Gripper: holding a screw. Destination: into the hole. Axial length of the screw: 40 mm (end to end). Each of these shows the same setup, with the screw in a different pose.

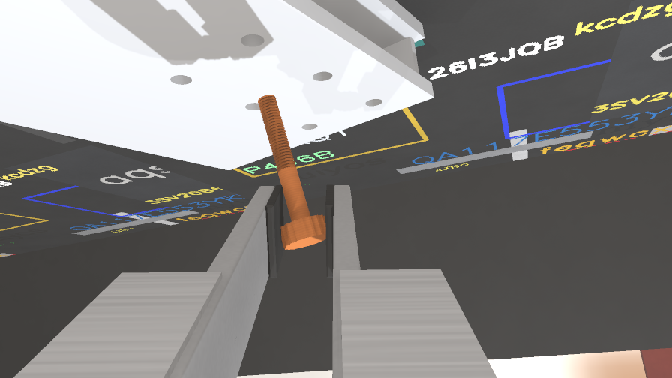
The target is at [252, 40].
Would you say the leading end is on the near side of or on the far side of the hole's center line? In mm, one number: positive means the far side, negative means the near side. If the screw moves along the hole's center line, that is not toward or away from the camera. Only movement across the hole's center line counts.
2.5
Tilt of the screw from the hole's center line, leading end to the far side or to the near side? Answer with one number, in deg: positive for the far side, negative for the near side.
3
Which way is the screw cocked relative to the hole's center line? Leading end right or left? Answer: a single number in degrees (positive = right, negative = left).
-11
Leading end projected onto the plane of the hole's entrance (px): [262, 45]

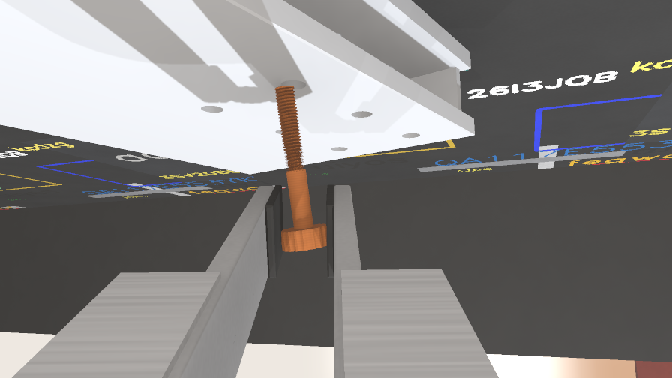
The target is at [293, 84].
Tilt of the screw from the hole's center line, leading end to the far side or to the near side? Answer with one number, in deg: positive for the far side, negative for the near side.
-10
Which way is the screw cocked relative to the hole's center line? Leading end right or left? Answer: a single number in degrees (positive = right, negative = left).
-8
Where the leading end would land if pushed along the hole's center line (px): [284, 84]

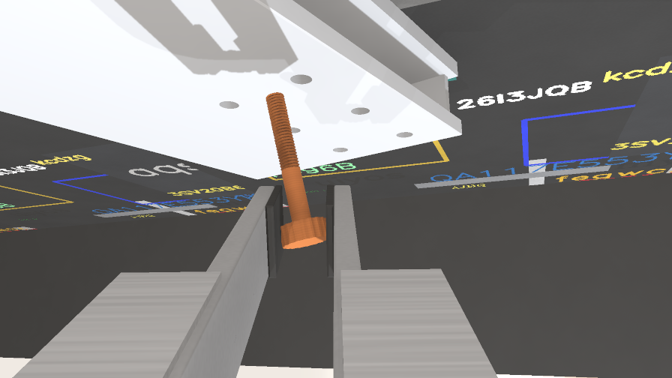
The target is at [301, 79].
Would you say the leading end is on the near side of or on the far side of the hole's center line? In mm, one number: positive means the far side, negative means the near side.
-8.9
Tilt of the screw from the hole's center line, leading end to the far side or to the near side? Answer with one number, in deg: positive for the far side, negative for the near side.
2
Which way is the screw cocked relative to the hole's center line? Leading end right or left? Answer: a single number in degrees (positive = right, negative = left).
-12
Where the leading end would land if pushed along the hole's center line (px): [275, 64]

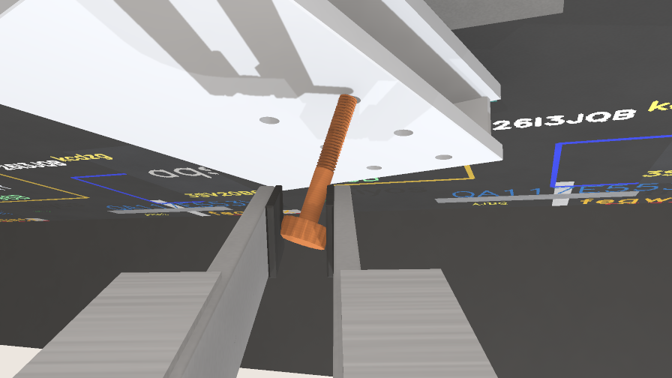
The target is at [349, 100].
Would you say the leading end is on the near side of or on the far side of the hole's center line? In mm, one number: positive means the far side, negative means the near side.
-5.8
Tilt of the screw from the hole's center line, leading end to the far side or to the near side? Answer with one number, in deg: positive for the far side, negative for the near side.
1
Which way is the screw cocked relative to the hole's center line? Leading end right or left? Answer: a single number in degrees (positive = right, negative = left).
15
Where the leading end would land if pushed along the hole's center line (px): [348, 91]

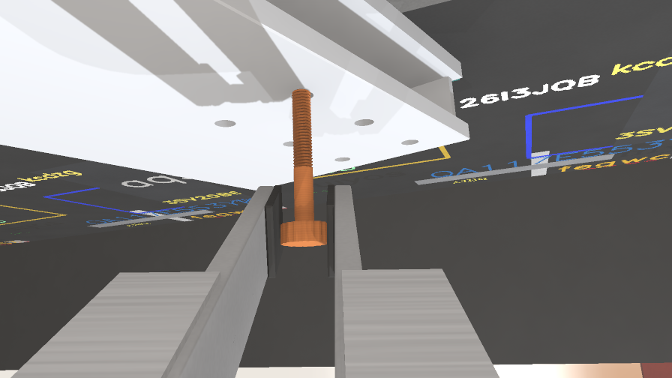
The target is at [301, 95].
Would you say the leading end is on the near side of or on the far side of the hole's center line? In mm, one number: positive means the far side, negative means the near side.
-2.7
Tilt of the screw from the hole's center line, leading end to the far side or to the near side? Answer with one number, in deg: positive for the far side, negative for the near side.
1
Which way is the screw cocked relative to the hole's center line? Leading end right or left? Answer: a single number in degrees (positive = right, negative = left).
1
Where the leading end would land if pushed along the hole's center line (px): [301, 91]

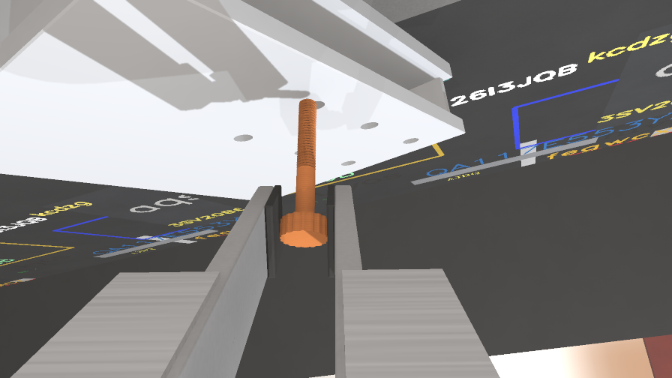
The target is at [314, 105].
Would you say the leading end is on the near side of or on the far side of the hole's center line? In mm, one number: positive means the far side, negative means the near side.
-8.8
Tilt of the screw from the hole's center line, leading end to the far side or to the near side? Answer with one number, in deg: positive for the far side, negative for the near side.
13
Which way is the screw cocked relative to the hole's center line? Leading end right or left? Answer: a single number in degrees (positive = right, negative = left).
9
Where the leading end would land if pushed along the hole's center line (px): [306, 94]

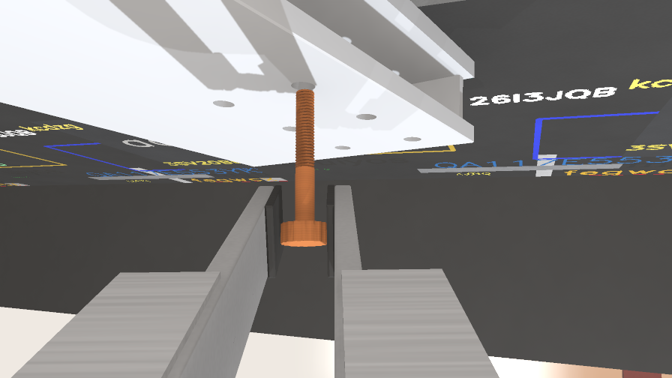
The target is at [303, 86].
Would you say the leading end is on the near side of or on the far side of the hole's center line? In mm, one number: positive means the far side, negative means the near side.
2.2
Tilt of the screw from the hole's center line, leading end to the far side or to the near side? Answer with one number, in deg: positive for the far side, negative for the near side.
5
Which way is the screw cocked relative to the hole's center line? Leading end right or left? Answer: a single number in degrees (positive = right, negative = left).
-3
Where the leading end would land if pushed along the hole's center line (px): [305, 89]

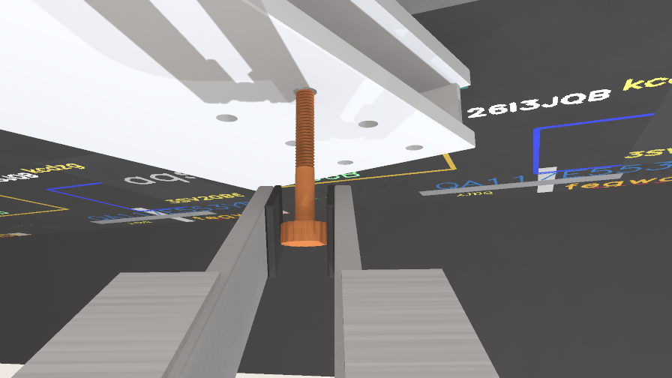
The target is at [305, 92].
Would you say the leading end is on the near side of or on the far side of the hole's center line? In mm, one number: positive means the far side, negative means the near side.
0.0
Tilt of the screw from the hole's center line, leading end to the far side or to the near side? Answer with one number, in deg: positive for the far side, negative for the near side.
0
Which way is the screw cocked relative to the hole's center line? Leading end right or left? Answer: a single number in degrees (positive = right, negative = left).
0
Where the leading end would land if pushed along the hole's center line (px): [305, 92]
